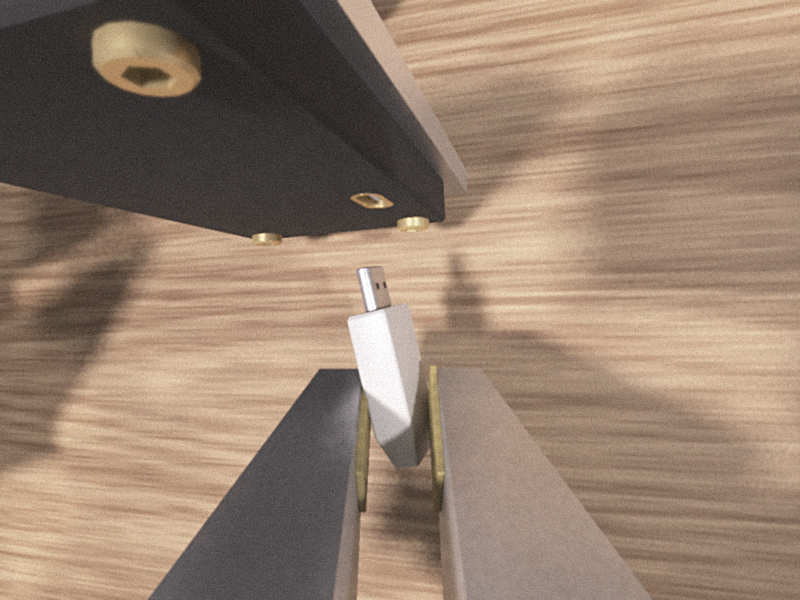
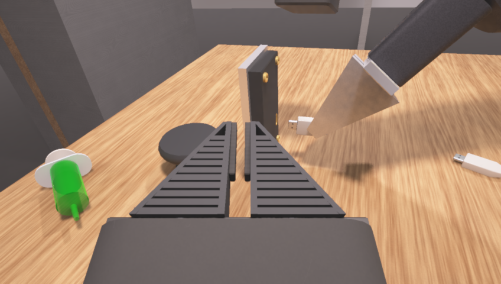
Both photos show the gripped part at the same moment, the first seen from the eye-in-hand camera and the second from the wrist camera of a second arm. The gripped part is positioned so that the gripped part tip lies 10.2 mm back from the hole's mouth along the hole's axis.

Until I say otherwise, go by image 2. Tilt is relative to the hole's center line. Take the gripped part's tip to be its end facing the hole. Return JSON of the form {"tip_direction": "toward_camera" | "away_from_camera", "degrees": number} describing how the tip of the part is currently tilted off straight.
{"tip_direction": "toward_camera", "degrees": 10}
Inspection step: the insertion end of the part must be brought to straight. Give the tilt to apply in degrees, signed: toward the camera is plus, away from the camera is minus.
-10°
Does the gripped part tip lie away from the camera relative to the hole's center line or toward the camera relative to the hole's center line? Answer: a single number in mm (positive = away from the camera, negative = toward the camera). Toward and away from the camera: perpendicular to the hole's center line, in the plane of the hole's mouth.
-0.4
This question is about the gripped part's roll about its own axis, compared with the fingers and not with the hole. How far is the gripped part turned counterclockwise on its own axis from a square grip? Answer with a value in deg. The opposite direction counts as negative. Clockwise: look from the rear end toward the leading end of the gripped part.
17
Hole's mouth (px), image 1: (372, 201)
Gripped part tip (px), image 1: (369, 267)
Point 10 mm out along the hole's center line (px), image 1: (376, 264)
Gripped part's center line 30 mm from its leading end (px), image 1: (410, 445)
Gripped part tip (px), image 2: (288, 124)
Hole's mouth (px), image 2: (276, 119)
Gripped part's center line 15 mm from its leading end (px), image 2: (307, 126)
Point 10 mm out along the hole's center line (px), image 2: (288, 120)
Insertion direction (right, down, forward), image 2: [-0.95, -0.13, 0.29]
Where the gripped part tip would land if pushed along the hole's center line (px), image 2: (275, 123)
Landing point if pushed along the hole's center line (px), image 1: (366, 205)
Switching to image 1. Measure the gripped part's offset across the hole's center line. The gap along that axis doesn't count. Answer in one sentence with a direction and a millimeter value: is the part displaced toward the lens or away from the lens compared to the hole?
It is displaced 3.0 mm away from the lens.
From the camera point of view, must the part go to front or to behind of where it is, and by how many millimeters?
To front, 3.0 mm
